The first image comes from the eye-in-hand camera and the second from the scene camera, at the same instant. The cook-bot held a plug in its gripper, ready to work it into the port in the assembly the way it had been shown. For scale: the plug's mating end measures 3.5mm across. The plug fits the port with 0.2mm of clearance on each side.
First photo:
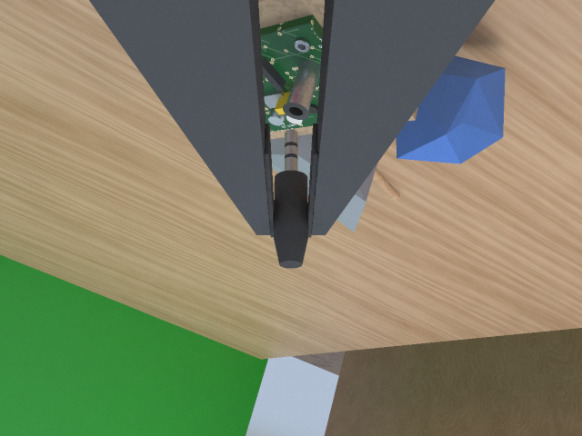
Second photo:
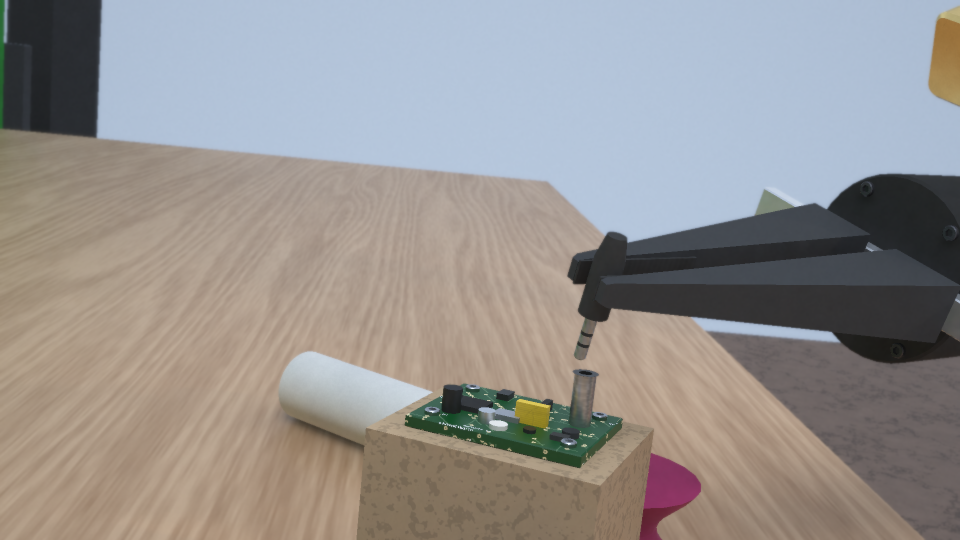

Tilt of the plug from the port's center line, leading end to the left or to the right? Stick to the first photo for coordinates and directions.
Left
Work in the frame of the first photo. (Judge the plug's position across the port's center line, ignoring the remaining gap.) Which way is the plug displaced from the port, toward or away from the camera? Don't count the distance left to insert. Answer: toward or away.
away
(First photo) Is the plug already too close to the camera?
No
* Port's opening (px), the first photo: (296, 111)
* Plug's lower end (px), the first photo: (291, 131)
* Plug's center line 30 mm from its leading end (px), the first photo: (290, 235)
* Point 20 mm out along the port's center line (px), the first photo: (274, 175)
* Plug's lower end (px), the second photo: (579, 357)
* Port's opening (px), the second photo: (585, 373)
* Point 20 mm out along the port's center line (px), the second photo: (594, 303)
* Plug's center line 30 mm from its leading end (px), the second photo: (609, 261)
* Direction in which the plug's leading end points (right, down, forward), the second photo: [-0.23, 0.89, 0.40]
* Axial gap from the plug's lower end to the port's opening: 4.6 mm
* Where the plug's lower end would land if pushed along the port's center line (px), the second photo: (577, 373)
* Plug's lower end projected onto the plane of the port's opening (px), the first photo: (295, 117)
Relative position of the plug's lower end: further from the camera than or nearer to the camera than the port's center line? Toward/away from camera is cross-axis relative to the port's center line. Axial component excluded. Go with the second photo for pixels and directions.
Nearer
